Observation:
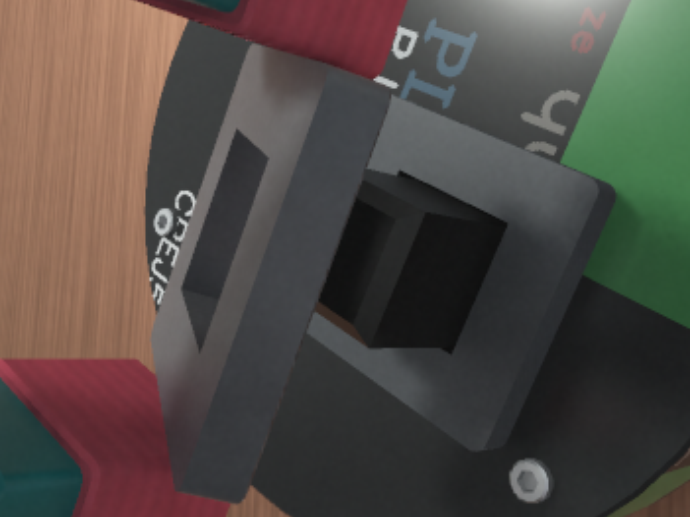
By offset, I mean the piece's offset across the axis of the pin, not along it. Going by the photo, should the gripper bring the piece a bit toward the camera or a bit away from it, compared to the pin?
A bit away from the camera, 6.0 mm.

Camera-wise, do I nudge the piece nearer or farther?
farther

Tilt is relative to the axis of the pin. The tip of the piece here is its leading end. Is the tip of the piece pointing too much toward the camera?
Yes

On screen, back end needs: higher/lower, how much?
Lower, 9.8°

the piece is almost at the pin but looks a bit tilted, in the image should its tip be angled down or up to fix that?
its tip should be angled up.
